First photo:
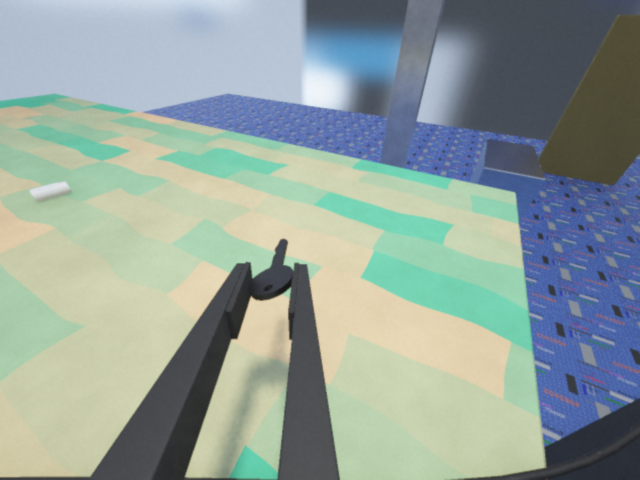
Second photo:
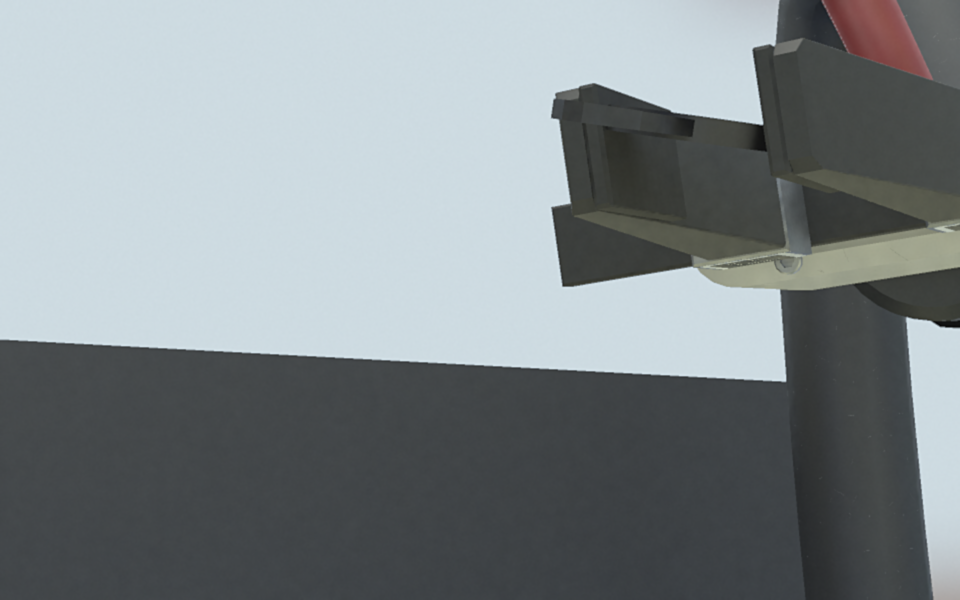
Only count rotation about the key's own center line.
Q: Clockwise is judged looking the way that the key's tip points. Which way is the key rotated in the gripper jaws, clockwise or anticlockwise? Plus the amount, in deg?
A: Anticlockwise, 19 degrees

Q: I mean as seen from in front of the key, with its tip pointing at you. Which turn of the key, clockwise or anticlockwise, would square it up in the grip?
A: Anticlockwise

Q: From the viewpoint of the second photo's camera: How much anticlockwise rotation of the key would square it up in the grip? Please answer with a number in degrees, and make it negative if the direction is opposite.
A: 19
